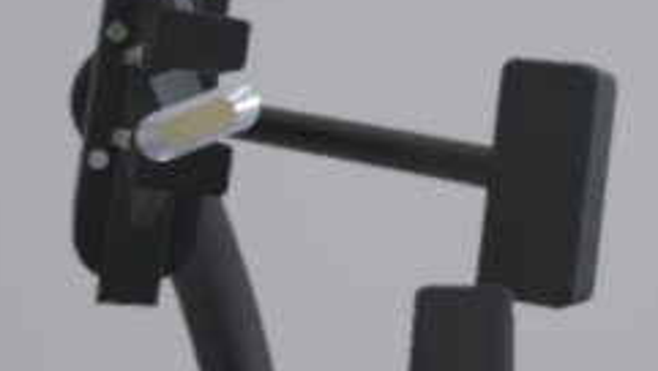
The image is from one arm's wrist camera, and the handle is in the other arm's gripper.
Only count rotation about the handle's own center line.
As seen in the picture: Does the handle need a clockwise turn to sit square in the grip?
yes

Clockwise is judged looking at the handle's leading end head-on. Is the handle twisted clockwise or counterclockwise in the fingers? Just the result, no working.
counterclockwise

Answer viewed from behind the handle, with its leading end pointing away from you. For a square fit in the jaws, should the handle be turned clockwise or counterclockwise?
counterclockwise

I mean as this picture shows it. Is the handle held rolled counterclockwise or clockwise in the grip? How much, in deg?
counterclockwise, 30°
